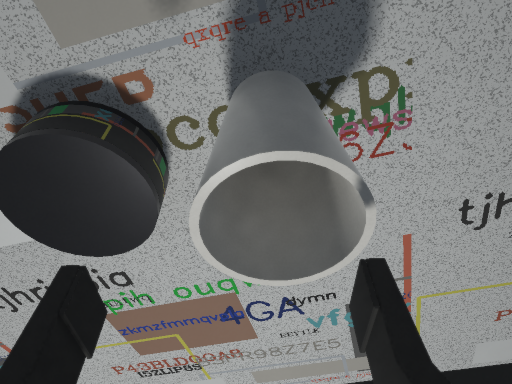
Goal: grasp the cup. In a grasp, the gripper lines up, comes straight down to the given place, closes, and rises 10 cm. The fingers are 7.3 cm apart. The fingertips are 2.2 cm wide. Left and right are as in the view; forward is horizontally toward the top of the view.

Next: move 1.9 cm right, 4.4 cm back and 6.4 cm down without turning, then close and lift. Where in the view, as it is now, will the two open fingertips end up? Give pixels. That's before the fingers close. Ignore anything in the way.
(202, 235) and (349, 232)

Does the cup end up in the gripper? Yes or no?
No

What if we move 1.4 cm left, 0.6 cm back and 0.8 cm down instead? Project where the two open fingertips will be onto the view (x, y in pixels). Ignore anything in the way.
(66, 278) and (300, 273)

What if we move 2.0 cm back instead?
(114, 327) and (343, 322)
